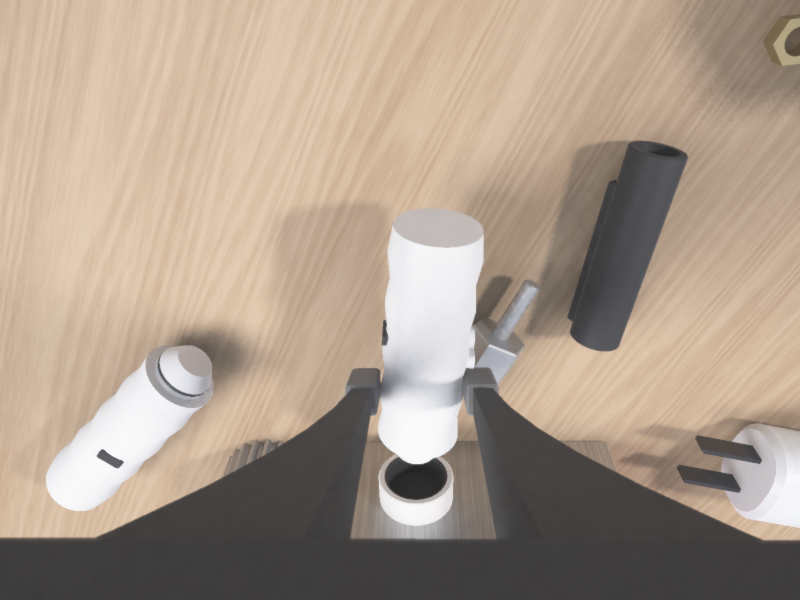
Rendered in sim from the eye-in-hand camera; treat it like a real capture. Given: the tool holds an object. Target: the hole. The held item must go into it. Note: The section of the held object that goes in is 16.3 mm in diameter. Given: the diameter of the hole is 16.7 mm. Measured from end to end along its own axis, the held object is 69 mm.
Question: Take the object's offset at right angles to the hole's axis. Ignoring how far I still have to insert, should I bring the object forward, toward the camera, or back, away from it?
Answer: I should bring it back.
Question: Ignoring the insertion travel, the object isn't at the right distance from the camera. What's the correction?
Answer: Move it farther from the camera.
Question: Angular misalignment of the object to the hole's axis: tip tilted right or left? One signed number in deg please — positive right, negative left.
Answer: -5
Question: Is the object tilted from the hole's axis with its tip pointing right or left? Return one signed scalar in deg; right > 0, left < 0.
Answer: -5
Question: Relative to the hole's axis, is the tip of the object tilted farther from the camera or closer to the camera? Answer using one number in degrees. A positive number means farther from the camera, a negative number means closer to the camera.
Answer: 1
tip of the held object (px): (415, 449)
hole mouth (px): (415, 475)
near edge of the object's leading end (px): (415, 464)
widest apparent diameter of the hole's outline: 57 px
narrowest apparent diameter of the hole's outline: 43 px
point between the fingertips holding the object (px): (421, 381)
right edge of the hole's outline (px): (444, 474)
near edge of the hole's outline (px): (416, 497)
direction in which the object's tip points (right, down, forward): [-0.06, 0.84, 0.53]
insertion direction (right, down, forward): [0.03, 0.86, 0.51]
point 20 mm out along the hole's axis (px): (415, 423)
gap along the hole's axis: 12 mm
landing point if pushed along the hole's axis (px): (416, 479)
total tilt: 5 degrees
